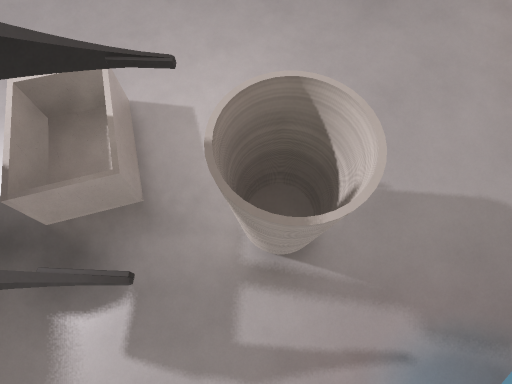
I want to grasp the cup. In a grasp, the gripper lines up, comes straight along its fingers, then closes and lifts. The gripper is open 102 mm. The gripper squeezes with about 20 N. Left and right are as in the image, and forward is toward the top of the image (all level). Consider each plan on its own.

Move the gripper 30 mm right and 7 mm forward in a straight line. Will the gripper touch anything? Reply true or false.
false

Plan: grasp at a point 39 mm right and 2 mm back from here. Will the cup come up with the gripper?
No.

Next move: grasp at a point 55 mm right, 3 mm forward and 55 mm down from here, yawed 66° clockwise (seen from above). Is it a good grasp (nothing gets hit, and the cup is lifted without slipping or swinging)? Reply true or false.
true

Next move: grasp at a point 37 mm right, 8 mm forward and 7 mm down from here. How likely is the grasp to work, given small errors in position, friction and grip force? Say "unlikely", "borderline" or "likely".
unlikely

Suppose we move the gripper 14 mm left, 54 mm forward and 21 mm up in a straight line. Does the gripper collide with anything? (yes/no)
no

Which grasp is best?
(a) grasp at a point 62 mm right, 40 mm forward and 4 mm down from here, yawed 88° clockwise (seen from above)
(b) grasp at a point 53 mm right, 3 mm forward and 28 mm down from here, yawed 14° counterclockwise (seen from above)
(b)

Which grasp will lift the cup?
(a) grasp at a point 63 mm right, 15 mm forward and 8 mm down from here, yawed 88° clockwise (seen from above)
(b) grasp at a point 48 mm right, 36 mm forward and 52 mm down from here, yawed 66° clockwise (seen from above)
(a)

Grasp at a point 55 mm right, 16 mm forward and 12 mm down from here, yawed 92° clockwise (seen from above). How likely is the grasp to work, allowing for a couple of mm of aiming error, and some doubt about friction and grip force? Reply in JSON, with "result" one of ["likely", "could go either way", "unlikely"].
{"result": "could go either way"}

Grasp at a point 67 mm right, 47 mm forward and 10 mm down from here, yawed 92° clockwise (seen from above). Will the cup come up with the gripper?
No
